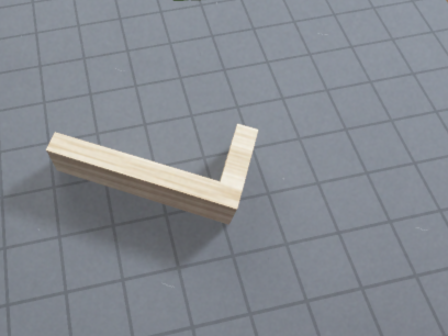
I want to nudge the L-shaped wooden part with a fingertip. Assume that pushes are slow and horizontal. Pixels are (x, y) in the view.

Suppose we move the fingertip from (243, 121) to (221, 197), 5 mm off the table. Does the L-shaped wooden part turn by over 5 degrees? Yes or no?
Yes

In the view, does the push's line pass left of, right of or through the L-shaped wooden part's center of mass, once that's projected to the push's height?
Right of it

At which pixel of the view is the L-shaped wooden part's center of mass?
(166, 175)

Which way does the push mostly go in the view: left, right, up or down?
down
